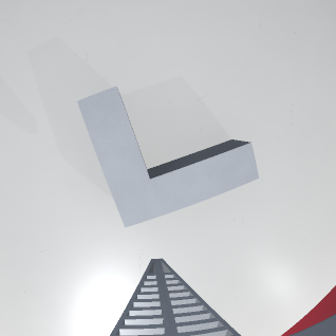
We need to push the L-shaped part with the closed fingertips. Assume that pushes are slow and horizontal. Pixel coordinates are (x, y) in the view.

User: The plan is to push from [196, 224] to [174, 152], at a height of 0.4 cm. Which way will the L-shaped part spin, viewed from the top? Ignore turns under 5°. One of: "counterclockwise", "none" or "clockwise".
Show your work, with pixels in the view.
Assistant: In the view, it goes mostly up.
The center of mass is at [159, 164].
The push's line passes right of the center of mass.
Pushing up, right of the center of mass, turns it counterclockwise.
Answer: counterclockwise
